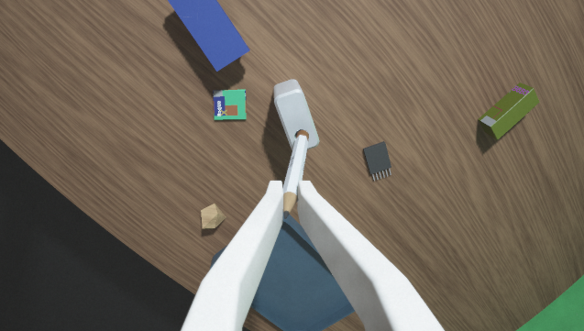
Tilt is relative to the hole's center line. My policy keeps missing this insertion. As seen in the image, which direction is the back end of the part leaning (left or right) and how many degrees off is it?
Left, 9 degrees
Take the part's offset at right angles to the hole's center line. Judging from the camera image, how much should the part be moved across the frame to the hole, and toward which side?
1.3 mm toward the left
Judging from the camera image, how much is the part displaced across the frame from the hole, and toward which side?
1.3 mm toward the right
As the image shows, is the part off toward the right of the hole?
Yes
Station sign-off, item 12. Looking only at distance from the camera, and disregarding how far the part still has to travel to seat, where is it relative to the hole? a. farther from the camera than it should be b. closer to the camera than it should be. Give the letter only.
b
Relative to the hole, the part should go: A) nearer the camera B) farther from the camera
B
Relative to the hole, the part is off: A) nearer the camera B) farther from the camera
A
